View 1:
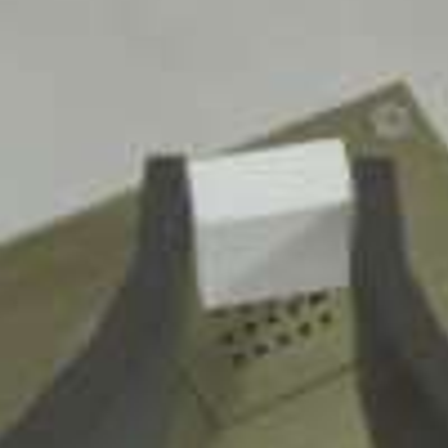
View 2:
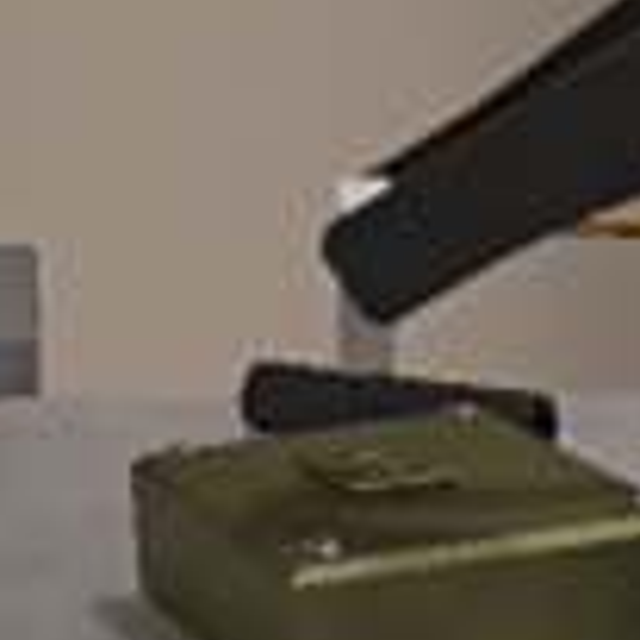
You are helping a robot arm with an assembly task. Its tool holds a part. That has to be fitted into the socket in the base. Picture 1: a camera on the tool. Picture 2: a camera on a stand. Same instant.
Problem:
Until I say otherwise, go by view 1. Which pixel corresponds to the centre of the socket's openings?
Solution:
(277, 328)
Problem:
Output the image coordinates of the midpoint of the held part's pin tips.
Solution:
(269, 293)
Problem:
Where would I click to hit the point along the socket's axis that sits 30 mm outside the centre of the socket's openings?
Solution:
(321, 180)
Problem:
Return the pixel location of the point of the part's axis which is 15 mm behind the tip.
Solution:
(269, 228)
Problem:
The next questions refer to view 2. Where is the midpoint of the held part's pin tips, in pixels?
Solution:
(366, 402)
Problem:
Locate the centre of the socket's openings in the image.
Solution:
(373, 462)
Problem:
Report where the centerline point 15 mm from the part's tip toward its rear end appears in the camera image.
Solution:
(364, 279)
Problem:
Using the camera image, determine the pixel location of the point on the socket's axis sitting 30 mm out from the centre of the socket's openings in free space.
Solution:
(358, 208)
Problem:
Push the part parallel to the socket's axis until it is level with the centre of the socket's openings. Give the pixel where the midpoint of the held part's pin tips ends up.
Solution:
(370, 465)
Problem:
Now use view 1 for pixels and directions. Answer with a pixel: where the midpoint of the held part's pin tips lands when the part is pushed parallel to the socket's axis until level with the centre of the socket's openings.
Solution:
(260, 326)
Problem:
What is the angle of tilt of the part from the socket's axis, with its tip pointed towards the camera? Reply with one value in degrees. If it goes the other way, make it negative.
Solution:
-6
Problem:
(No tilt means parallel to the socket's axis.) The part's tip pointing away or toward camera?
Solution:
away
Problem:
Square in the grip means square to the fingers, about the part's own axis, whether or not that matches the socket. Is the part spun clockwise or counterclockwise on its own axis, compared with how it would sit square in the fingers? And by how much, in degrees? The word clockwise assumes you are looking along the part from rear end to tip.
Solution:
10° counterclockwise
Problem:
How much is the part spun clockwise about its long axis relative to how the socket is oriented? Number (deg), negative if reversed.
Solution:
18
